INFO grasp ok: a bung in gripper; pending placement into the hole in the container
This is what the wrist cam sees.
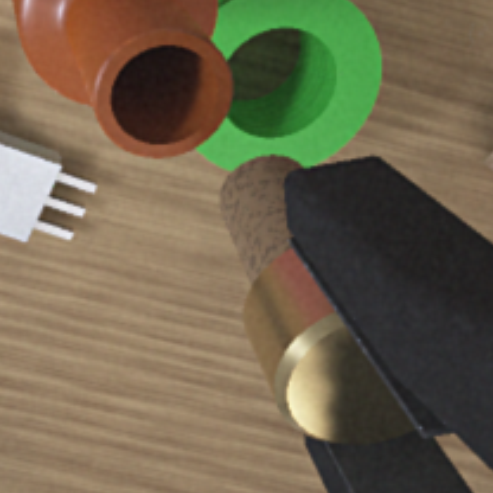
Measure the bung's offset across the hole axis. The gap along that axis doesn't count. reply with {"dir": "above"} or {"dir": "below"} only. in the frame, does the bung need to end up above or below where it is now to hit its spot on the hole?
{"dir": "above"}

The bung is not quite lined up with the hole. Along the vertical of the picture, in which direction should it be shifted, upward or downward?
Upward

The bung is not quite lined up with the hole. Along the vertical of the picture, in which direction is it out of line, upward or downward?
Downward

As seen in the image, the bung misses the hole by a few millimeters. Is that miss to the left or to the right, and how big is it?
To the right, 12.6 mm

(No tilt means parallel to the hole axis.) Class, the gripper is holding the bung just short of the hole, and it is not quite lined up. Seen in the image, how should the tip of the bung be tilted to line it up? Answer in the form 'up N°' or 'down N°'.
down 5°

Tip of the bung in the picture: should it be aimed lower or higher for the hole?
lower

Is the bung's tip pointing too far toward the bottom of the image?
No
